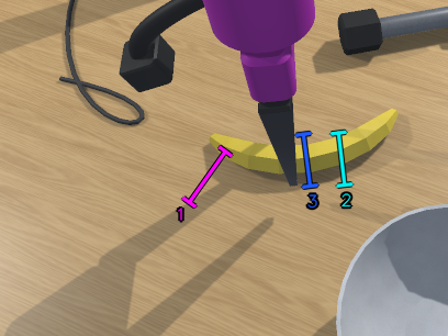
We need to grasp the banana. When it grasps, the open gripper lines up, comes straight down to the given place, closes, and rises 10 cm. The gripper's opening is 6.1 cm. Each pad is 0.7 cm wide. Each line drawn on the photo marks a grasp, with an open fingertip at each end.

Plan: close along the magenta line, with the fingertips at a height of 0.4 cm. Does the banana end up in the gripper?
No
